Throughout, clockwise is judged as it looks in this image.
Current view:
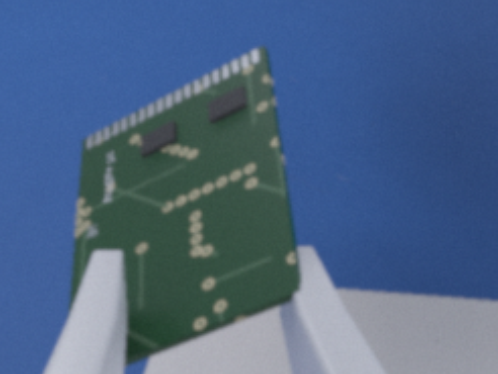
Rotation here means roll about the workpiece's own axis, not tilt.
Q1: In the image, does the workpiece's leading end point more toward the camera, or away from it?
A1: Away
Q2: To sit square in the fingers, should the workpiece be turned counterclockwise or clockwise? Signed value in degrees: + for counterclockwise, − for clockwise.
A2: -30.7
